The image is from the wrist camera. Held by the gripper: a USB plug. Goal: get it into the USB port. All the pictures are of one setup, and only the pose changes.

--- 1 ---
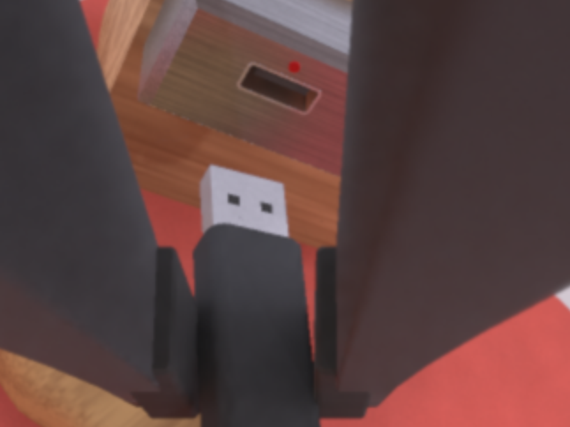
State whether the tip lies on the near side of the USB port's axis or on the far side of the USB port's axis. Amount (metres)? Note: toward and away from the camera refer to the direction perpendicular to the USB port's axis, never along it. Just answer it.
0.0024 m to the near side

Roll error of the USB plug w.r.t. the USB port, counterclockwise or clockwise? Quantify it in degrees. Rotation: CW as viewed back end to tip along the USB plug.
1° counterclockwise
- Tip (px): [241, 182]

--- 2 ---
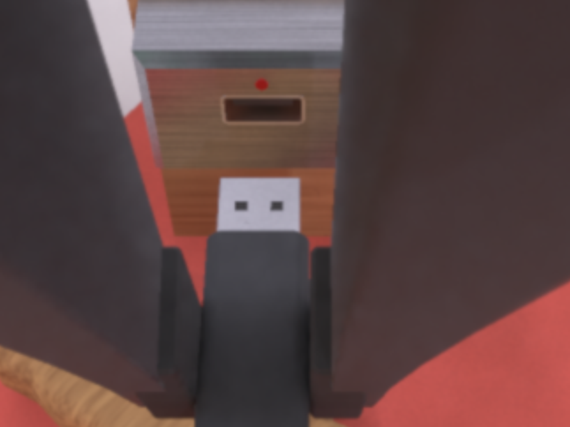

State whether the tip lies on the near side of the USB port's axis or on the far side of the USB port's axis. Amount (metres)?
0.0000 m

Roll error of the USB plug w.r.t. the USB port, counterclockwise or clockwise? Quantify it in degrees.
0°
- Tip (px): [260, 187]

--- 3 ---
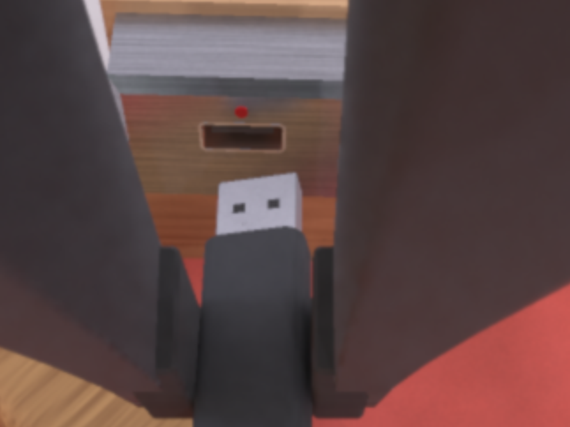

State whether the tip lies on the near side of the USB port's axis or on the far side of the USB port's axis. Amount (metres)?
0.0009 m to the far side

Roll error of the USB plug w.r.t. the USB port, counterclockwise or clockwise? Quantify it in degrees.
13° counterclockwise
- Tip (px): [260, 187]

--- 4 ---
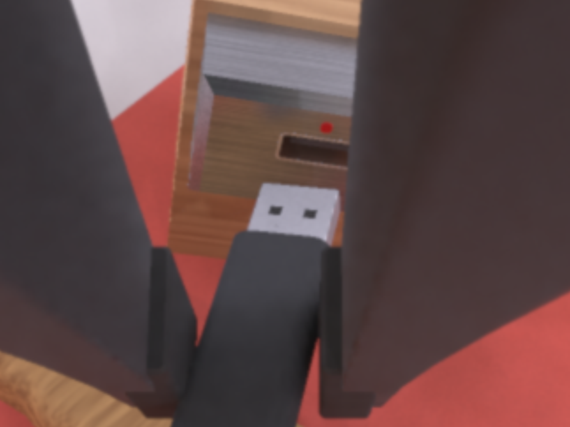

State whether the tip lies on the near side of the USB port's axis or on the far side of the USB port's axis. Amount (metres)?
0.0009 m to the near side

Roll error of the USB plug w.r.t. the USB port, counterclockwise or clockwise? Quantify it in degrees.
16° counterclockwise
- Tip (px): [301, 196]

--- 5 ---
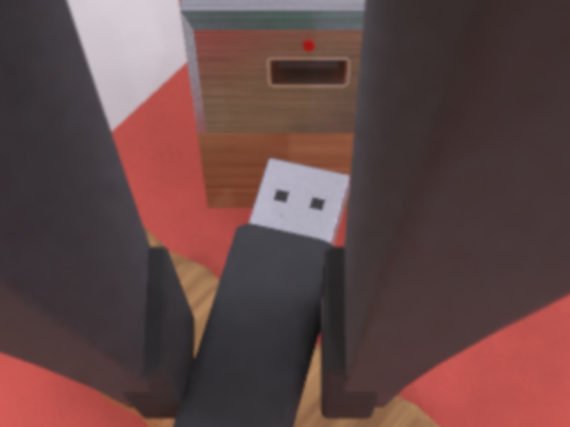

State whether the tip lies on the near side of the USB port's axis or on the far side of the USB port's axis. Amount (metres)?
0.0031 m to the near side

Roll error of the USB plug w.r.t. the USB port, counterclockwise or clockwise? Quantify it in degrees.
0°
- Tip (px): [309, 174]

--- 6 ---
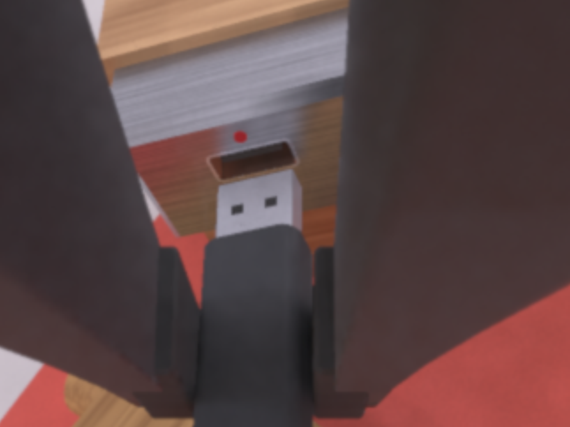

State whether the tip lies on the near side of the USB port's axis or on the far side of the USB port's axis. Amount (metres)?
0.0024 m to the far side

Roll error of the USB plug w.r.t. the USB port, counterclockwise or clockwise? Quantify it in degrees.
1° counterclockwise
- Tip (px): [260, 186]
